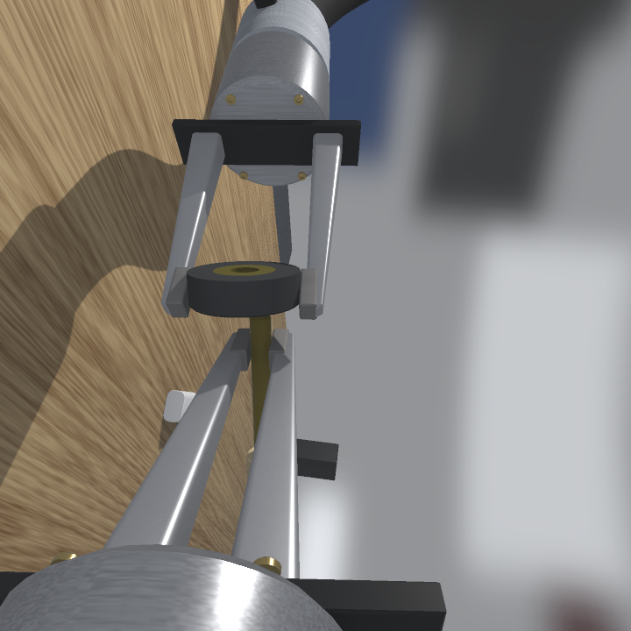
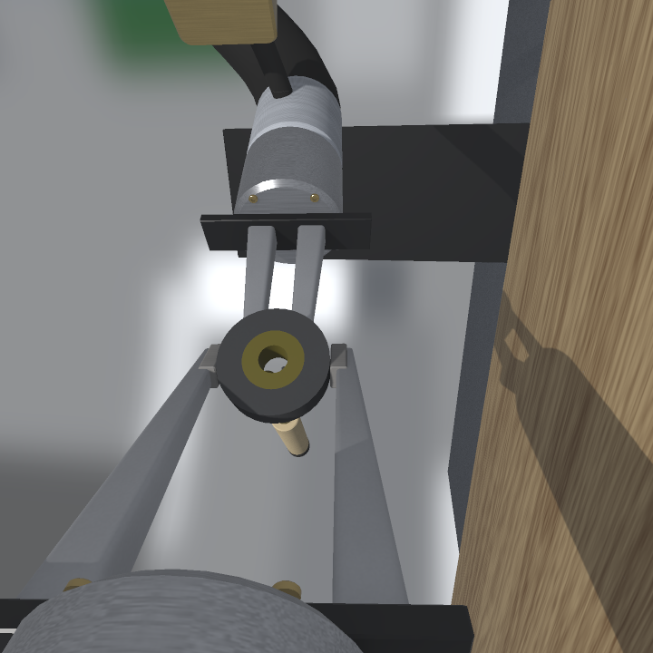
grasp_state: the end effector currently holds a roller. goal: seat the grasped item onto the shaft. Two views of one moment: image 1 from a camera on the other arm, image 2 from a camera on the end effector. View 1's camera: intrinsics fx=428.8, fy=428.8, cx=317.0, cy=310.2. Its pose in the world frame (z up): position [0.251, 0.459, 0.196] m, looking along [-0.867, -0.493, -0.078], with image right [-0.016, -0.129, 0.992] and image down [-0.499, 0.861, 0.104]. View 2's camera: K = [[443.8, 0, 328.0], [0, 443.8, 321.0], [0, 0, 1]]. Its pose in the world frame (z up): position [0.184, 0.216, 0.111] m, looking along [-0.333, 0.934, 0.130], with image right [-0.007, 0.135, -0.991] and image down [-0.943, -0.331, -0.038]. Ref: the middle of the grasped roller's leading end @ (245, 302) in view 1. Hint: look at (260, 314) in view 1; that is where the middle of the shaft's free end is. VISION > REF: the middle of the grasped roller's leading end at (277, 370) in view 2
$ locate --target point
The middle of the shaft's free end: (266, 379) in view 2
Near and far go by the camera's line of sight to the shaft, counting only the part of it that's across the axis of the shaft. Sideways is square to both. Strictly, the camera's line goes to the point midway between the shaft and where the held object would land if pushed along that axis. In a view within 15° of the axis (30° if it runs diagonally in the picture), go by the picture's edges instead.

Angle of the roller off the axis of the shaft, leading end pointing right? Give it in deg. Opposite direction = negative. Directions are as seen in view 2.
0

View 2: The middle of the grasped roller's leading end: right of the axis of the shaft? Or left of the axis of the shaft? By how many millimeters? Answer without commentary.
5.6 mm right

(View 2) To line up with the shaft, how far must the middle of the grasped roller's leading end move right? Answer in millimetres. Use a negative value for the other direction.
-5.6
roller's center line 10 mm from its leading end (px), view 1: (244, 278)
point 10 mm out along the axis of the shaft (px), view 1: (259, 290)
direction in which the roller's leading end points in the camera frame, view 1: [-0.01, 0.96, 0.27]
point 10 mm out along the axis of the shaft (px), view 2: (262, 371)
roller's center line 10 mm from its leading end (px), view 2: (274, 362)
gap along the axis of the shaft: 5.5 mm
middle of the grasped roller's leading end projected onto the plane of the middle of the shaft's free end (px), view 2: (279, 375)
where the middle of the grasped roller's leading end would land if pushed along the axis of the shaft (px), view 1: (246, 316)
